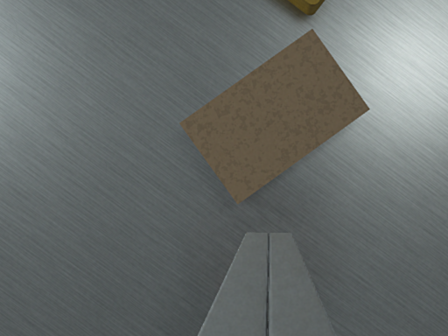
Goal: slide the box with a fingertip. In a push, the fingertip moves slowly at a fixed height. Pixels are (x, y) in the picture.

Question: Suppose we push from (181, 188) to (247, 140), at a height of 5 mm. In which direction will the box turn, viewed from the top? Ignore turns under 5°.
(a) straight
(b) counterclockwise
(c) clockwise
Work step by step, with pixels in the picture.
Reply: In the picture, it goes mostly right.
The center of mass is at (274, 118).
The push's line passes through the center of mass.
Pushing right, through the center of mass, slides it with almost no turn.
Answer: a
